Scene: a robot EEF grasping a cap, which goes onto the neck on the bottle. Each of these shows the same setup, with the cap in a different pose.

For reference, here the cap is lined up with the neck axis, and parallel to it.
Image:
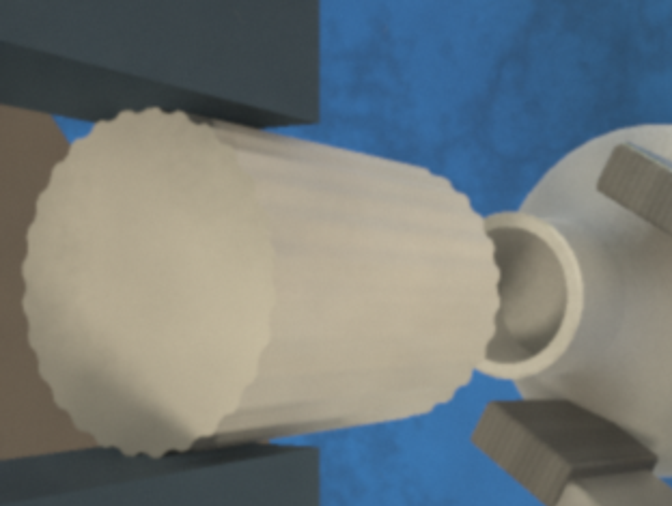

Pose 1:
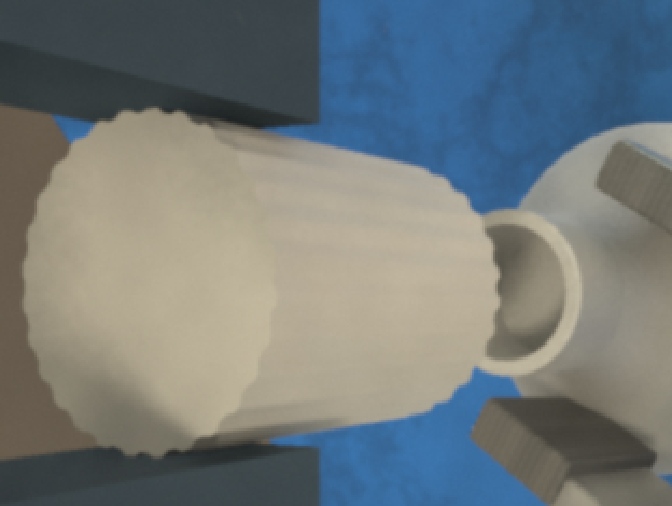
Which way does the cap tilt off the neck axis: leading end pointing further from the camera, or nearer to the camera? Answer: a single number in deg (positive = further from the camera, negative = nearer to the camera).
0
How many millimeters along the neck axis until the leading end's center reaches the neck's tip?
24 mm

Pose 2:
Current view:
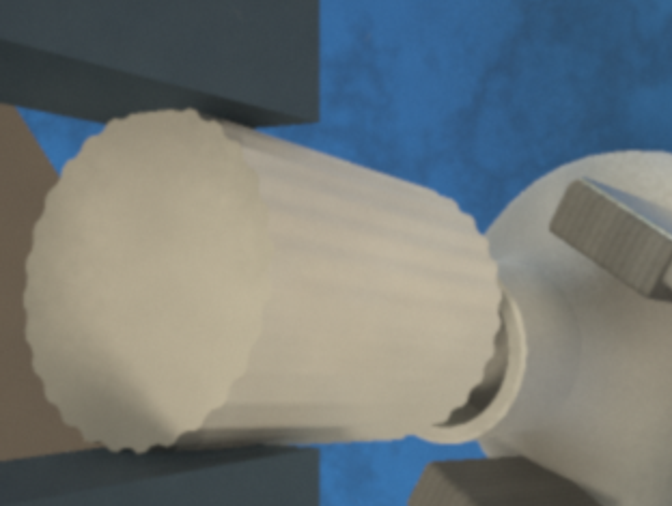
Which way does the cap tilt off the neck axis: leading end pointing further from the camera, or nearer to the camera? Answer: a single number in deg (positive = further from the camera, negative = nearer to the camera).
0
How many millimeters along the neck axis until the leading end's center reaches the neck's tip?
9 mm

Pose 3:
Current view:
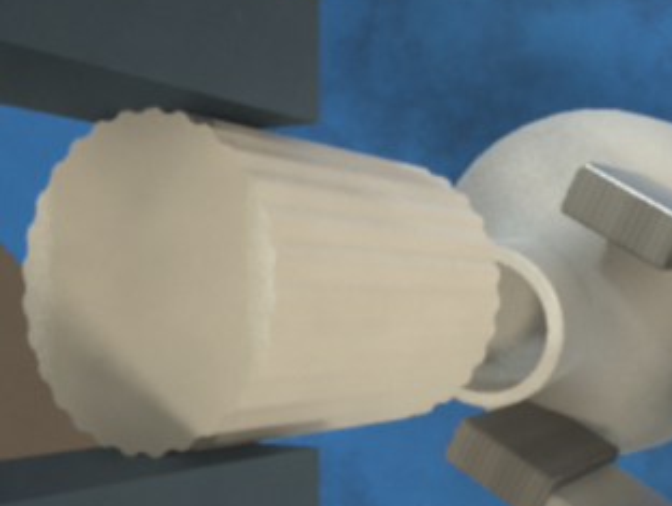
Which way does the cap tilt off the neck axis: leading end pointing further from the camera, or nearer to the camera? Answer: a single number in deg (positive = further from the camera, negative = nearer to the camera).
-7
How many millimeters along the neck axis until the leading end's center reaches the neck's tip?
23 mm

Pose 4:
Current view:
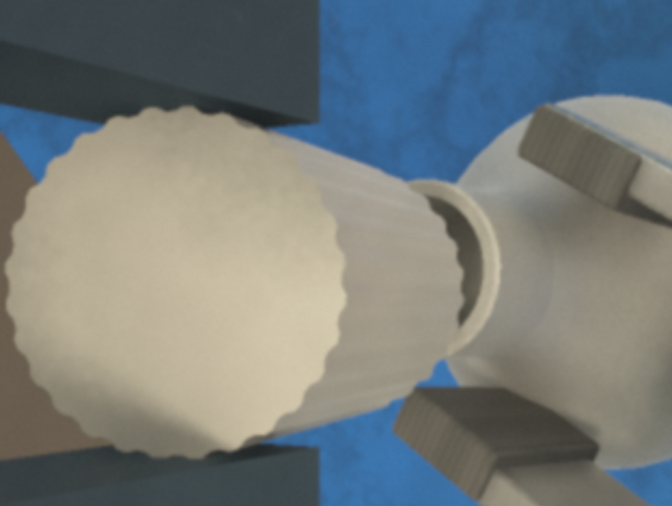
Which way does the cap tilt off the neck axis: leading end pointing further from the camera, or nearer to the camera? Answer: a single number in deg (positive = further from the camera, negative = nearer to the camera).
17
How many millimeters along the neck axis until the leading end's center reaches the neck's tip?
13 mm
